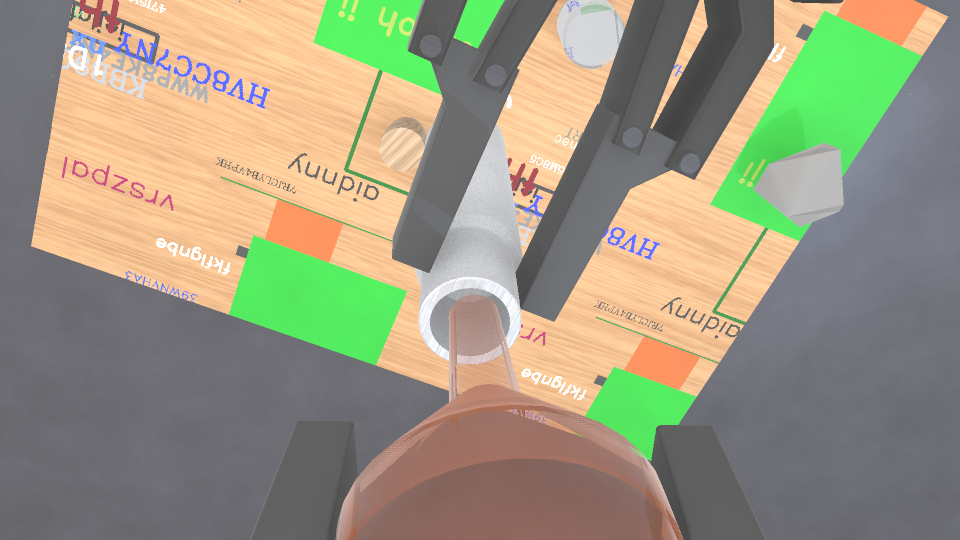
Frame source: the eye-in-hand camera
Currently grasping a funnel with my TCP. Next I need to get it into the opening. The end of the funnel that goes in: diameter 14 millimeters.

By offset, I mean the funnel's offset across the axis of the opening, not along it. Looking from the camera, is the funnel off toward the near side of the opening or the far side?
Near side
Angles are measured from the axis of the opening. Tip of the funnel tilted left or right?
Left
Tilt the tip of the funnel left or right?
Right
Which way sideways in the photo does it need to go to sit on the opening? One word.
left
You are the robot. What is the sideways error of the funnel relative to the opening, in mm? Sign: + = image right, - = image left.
+1 mm
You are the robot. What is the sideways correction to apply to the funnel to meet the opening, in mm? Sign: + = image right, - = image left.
-1 mm
